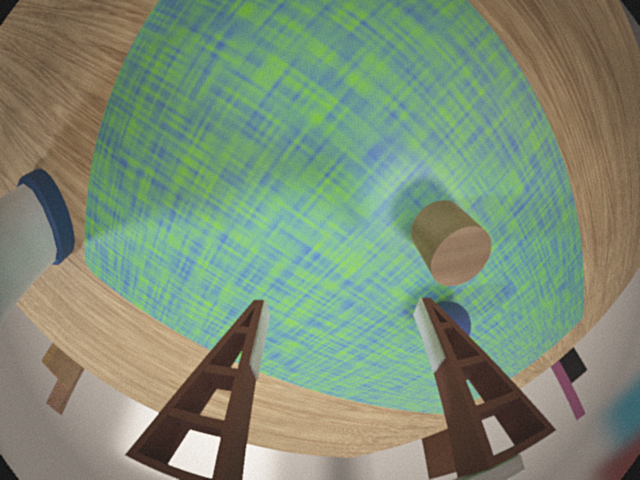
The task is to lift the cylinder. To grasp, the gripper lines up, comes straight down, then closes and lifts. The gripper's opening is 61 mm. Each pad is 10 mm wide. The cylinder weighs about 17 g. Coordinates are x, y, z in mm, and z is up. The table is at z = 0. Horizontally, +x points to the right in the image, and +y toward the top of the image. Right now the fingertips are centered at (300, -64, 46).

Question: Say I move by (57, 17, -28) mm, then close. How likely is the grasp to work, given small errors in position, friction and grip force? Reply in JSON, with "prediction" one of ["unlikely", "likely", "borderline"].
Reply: {"prediction": "likely"}

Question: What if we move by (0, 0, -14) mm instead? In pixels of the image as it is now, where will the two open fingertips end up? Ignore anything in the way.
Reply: (273, 285) and (407, 285)

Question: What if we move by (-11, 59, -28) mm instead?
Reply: (238, 146) and (393, 146)

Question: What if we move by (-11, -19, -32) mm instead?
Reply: (264, 288) and (373, 289)

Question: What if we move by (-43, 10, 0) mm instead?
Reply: (170, 284) and (313, 291)

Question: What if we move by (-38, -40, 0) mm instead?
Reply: (213, 352) and (325, 360)

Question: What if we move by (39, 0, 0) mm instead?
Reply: (365, 308) and (487, 298)
